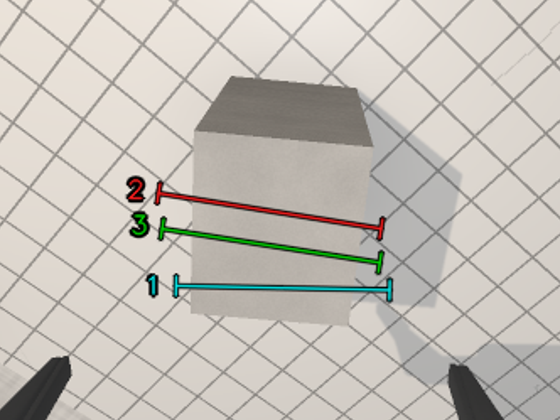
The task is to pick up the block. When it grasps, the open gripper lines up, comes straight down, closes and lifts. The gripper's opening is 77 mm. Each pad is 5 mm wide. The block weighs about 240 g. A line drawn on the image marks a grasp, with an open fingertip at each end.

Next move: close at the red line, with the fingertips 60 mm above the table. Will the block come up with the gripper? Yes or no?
Yes
